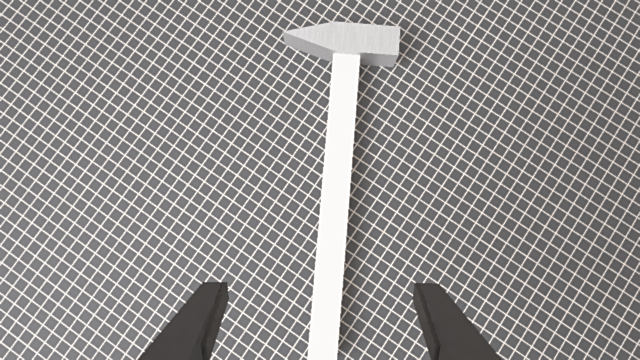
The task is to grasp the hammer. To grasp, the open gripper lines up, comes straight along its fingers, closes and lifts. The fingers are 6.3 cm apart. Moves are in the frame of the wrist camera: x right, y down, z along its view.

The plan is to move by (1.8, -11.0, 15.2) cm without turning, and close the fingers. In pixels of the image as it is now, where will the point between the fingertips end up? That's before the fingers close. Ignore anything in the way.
(345, 77)

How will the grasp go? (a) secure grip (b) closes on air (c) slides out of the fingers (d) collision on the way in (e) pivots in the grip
a
